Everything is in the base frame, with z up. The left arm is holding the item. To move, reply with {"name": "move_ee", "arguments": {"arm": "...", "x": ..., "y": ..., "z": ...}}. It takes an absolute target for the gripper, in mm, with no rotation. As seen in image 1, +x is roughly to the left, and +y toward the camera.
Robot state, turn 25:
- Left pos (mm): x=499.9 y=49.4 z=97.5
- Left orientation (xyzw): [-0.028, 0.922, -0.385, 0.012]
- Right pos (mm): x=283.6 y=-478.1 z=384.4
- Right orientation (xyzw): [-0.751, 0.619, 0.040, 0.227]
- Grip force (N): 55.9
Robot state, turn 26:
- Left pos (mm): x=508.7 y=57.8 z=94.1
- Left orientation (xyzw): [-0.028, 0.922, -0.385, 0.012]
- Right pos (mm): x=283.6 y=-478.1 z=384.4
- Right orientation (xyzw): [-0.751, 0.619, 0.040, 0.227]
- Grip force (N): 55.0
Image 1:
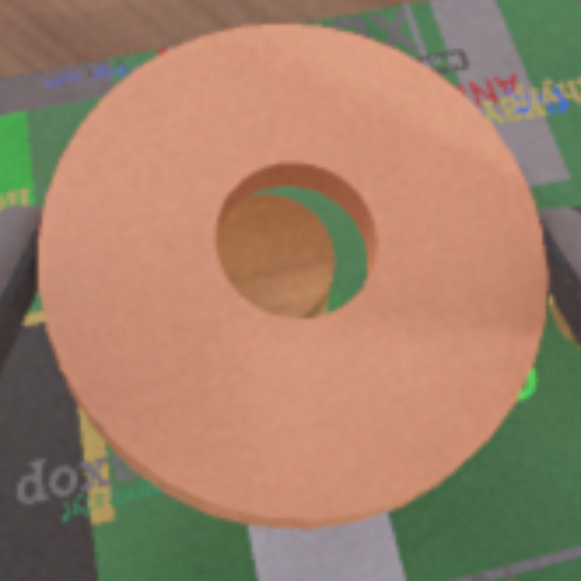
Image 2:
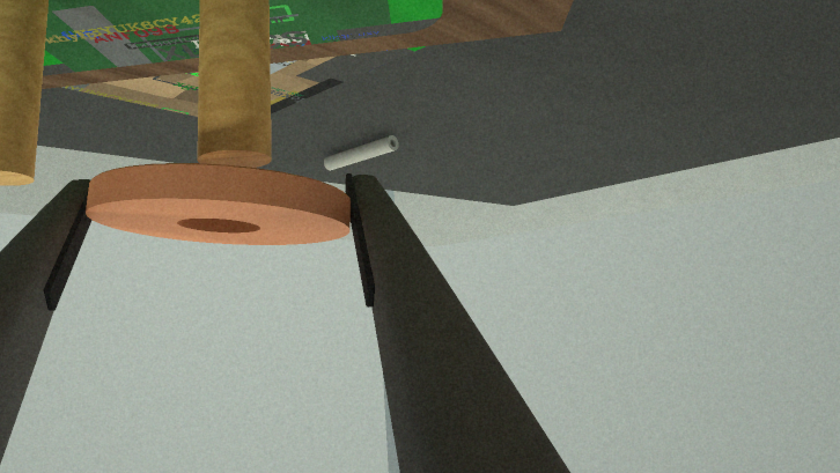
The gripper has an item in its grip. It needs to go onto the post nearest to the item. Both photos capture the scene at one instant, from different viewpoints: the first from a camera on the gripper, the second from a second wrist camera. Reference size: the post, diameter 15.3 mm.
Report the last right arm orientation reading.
[-0.751, 0.619, 0.040, 0.227]
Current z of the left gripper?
94.1
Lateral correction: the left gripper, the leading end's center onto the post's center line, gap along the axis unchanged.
{"name": "move_ee", "arguments": {"arm": "left", "x": 511.3, "y": 54.8, "z": 94.1}}
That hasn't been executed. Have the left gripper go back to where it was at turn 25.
{"name": "move_ee", "arguments": {"arm": "left", "x": 499.9, "y": 49.4, "z": 97.5}}
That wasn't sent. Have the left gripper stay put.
{"name": "move_ee", "arguments": {"arm": "left", "x": 508.7, "y": 57.8, "z": 94.1}}
